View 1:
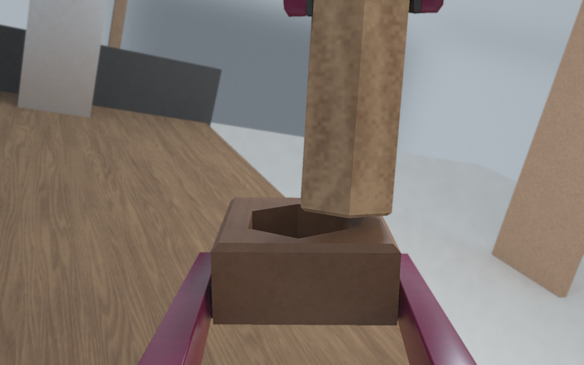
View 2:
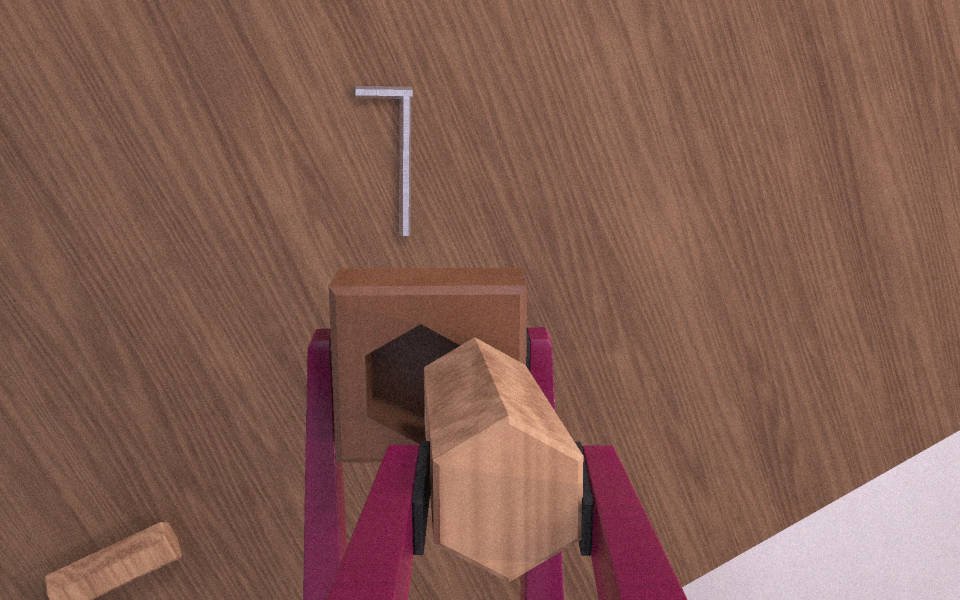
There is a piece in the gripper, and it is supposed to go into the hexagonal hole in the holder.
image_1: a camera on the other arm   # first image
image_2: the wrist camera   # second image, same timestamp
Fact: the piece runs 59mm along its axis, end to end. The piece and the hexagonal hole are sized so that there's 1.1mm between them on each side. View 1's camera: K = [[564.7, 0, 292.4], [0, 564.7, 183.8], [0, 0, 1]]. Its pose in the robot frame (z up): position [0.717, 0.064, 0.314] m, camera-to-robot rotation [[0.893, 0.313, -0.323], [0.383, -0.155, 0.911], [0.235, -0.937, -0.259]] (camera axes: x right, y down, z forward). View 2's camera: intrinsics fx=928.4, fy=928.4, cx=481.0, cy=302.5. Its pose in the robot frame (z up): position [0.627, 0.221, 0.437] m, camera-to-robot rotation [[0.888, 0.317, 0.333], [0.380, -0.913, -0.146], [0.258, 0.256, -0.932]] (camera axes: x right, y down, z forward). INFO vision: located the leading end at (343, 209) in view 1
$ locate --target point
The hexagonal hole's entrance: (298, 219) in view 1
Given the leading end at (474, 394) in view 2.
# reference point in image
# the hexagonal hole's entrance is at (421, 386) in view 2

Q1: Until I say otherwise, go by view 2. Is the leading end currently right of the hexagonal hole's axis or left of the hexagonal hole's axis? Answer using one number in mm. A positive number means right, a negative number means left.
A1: 10
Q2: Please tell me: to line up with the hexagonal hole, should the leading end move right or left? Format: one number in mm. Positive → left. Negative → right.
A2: 10
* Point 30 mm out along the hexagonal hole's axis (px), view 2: (415, 449)
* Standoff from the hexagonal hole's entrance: 3 mm
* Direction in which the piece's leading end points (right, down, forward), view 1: [-0.06, 0.99, 0.14]
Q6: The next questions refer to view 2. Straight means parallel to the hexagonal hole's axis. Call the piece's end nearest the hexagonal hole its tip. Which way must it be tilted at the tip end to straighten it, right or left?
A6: right
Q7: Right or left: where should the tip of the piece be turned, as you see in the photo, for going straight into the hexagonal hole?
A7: right
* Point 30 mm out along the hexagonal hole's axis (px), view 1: (299, 81)
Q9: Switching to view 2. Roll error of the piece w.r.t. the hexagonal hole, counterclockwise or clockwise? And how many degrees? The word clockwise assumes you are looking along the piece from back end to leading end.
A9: 0°
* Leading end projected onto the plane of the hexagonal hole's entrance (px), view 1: (343, 220)
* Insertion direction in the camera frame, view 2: [-0.03, -0.25, 0.97]
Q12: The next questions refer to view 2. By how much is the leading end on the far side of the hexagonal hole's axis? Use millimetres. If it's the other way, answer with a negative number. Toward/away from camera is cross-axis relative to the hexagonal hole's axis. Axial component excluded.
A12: 0
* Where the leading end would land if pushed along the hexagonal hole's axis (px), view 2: (474, 389)
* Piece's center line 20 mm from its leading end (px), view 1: (350, 117)
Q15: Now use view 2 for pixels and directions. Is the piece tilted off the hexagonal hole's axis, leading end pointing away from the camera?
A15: Yes
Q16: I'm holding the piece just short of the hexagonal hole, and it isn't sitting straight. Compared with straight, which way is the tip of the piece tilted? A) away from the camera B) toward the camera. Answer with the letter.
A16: A
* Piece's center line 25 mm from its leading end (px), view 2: (486, 429)
